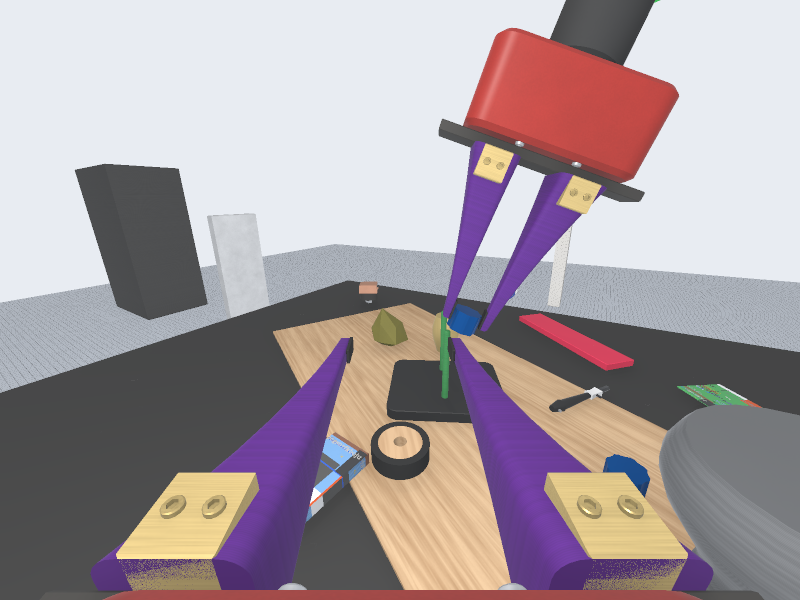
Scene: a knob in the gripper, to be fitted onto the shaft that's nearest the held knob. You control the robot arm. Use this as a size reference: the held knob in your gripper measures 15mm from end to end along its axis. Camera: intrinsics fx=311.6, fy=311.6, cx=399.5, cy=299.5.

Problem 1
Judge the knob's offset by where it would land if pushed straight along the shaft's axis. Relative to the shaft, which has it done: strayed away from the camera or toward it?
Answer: toward
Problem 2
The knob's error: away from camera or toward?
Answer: Toward the camera.
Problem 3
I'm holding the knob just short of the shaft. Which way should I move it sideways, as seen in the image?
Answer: Left.
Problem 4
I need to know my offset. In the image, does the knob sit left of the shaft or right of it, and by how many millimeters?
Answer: Right of it, 9.8 mm
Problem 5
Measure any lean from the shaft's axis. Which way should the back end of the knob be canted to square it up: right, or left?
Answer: It should be canted left.
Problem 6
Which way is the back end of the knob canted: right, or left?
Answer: It's canted right.
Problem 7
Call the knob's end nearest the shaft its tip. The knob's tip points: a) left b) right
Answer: a
